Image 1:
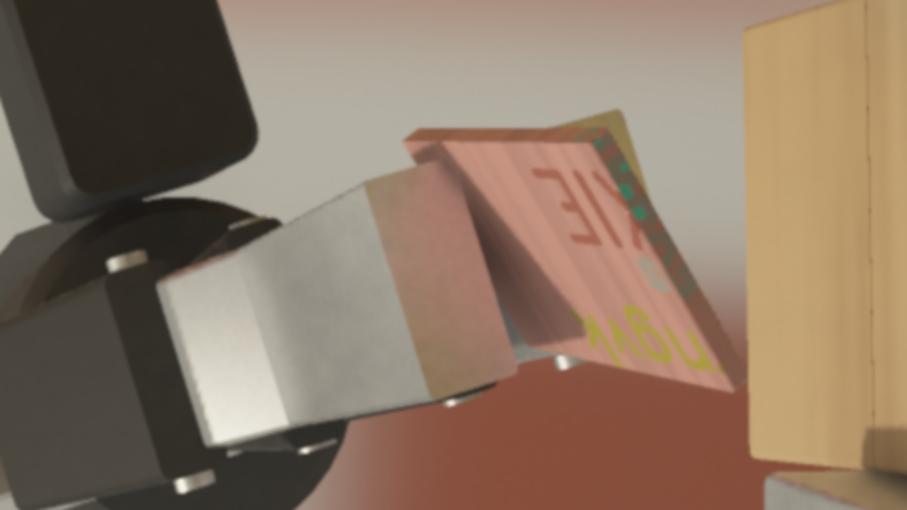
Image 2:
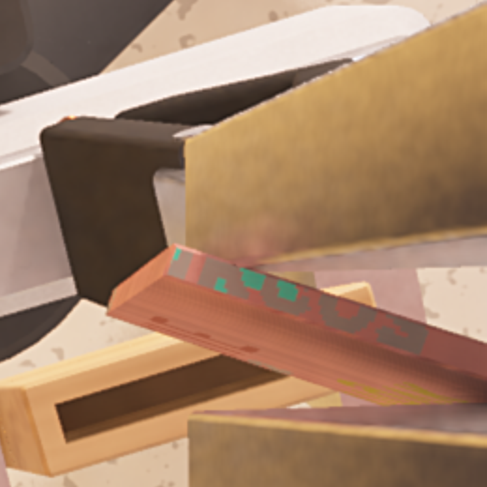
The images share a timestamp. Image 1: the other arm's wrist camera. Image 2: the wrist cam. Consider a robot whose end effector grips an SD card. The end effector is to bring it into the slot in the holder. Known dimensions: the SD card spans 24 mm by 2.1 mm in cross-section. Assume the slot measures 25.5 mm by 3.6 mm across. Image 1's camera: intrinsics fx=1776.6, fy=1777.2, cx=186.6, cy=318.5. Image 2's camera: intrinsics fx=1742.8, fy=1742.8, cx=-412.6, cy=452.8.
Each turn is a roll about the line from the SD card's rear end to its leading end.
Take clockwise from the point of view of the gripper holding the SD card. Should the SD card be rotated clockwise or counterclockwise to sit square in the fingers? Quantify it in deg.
counterclockwise, 20°
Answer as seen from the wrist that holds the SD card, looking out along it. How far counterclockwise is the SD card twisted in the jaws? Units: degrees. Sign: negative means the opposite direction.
-20
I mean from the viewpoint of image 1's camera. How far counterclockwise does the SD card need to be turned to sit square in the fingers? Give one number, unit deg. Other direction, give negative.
-20
